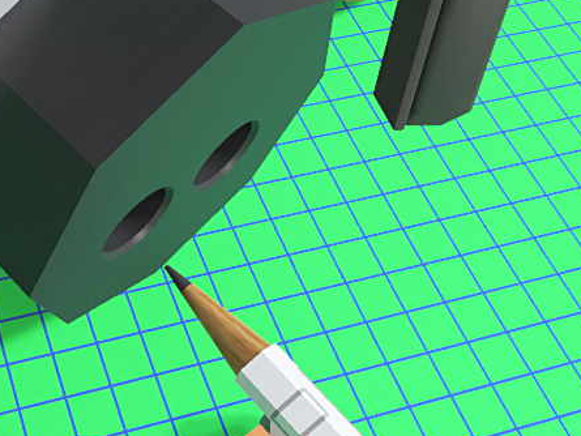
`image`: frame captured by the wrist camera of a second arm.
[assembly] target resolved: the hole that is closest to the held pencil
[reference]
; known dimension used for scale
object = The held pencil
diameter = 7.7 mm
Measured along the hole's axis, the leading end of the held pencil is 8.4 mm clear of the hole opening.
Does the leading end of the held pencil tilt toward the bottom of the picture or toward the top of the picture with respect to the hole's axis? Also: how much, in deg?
Up, 3.0°

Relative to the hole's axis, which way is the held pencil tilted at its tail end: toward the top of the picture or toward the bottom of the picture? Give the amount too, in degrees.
Down, 3.0°

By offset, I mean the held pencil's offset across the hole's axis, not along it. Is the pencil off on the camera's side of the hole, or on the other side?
the camera's side

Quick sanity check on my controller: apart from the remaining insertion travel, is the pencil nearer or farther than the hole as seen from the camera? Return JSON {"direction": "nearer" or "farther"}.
{"direction": "nearer"}

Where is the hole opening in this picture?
(137, 224)

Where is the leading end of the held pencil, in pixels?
(166, 266)

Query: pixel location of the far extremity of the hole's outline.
(146, 232)

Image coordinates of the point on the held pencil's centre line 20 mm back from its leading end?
(262, 370)

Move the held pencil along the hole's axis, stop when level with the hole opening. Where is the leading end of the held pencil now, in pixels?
(126, 228)

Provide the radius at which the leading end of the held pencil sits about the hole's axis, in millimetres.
3.2 mm
